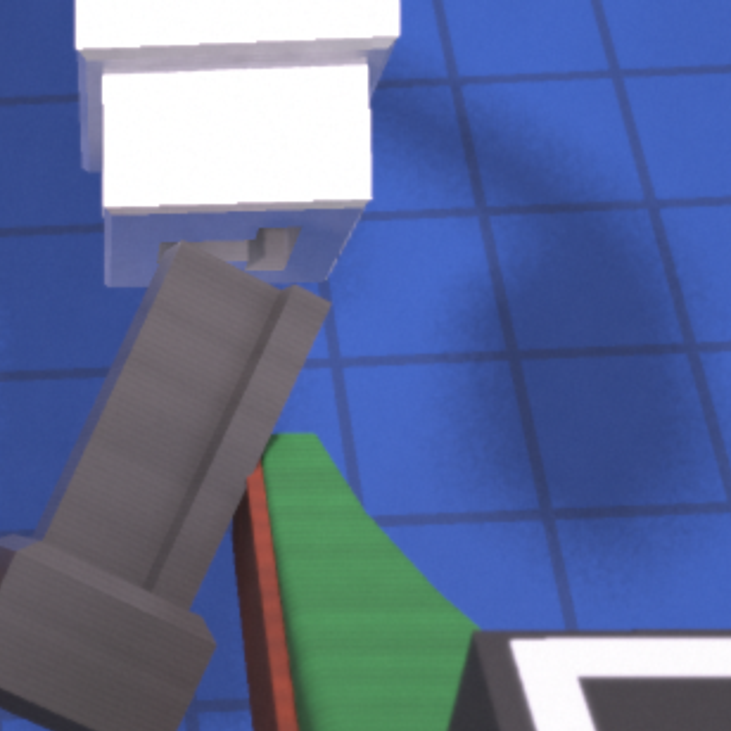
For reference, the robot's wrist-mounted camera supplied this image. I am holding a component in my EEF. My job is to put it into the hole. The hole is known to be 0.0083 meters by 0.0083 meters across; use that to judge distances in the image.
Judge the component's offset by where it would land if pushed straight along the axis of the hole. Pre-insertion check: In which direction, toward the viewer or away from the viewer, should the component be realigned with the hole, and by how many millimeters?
Away from the viewer, 13.0 mm
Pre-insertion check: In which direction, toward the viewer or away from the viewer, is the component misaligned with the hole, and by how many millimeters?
Toward the viewer, 13.0 mm
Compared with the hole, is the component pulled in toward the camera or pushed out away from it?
Pulled in
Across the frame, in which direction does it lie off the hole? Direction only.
right
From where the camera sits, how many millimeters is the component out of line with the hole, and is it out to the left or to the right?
0.8 mm, to the right
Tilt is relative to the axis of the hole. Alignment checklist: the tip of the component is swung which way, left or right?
right
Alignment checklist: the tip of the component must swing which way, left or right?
left
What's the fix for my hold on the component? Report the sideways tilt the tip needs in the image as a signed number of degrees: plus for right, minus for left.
-26°
